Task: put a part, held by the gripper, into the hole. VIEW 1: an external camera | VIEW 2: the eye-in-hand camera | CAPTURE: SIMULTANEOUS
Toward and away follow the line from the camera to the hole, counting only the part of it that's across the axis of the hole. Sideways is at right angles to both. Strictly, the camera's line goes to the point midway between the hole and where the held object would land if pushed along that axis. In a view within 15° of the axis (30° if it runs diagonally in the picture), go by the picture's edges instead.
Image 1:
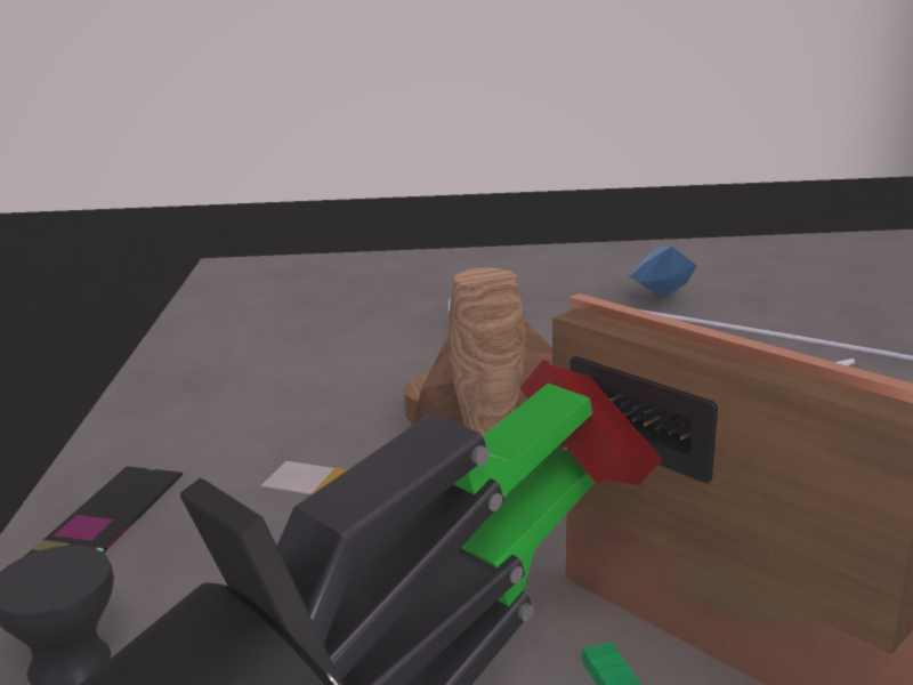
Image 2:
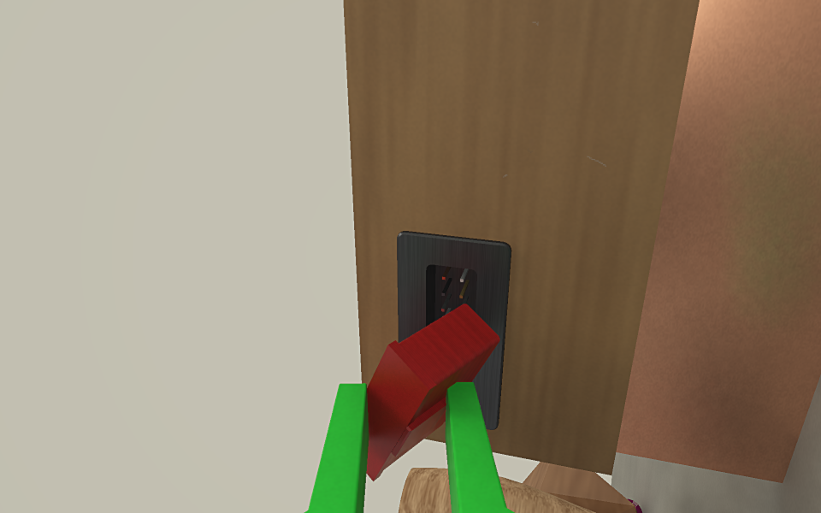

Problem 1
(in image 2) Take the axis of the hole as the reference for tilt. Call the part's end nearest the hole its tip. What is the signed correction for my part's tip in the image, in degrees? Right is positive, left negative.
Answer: -26°
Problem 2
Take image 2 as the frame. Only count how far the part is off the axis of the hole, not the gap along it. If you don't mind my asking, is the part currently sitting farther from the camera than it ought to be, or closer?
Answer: farther
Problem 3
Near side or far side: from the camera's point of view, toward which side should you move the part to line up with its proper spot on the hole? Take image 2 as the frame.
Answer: Near side
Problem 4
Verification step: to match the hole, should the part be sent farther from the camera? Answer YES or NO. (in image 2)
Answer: NO
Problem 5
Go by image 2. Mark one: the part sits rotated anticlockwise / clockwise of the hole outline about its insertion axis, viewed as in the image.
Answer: clockwise
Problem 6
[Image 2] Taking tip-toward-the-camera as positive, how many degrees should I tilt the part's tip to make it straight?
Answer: -9 degrees
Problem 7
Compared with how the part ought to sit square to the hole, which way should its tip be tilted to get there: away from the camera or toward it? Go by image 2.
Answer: Away from the camera
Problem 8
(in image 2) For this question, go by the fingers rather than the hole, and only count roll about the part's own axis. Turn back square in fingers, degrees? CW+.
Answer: -25°
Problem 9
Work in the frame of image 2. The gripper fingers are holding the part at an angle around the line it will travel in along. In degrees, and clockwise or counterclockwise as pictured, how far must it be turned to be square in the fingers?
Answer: 25 degrees, counterclockwise
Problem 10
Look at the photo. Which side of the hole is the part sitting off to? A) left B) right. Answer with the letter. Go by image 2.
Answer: B
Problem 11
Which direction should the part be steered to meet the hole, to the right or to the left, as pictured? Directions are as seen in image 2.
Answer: It should be steered to the left.
